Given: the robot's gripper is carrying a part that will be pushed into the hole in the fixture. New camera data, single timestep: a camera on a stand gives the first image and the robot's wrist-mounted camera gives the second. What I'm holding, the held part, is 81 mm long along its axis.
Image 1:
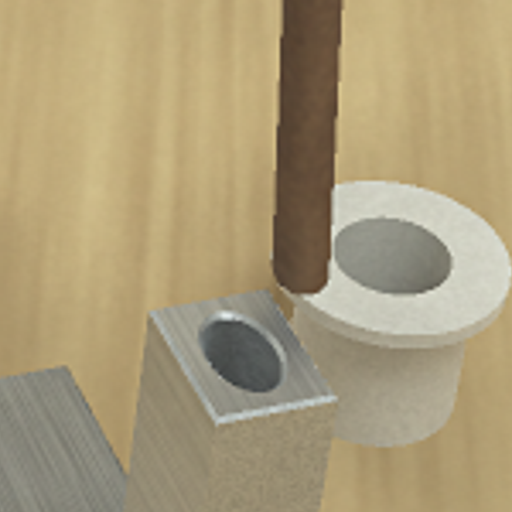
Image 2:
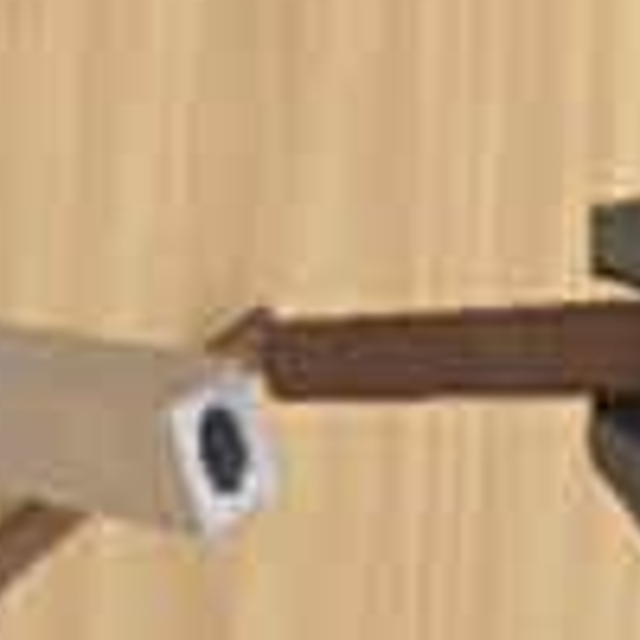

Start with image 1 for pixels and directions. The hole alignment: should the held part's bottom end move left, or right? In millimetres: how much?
3.8 mm left
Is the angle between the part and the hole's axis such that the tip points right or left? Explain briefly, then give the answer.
Tip at (300, 269)
20 mm back along its center line: (309, 66)
If it were straight, that would be at (330, 84)
The difference has a component of 23.0 px left
At about 12.22 px/mm, that's 23.0 / 12.22 = 1.9 mm
Its tail end leans asin(1.9 / 20) = 5° that way, so its tip points right
Answer: Right
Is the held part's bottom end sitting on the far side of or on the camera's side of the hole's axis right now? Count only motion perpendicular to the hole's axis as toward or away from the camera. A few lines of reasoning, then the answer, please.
Image 1: tip at (300, 269), hole at (242, 351)
Image 2: tip at (278, 361), hole at (225, 449)
Let g be the gap along the axis, d the offset away from image 1's camera, and s the offset to the right in image 1
s ≈ 3.8 mm
In image 1 it looks 7.7 mm out along the axis: 0.75 g + 0.66 d - 0.01 s = 7.7
In image 2 it looks -9.5 mm across the axis (down is positive): -0.99 d - 0.12 s = -9.5
Solving: g = 2.3 mm, d = 9.1 mm
Answer: Far side
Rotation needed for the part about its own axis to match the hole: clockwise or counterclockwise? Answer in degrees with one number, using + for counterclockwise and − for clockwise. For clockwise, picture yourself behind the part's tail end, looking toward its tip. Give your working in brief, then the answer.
Across its tip, its midline runs from (272, 269) to (328, 269)
Matched to the hole, that would run from (274, 274) to (326, 264)
So it's rolled about 20° clockwise
Answer: 20
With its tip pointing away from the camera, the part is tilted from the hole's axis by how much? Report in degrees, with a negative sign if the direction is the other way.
-7
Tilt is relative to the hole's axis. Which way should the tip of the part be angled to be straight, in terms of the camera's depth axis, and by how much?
Away from the camera, 7°
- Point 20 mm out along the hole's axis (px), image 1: (270, 166)
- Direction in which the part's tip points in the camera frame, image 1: [0.03, 0.89, 0.45]
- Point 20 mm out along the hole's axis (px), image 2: (379, 478)
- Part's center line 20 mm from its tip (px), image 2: (423, 356)
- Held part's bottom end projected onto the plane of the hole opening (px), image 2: (261, 358)
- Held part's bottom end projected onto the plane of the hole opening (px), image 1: (297, 289)
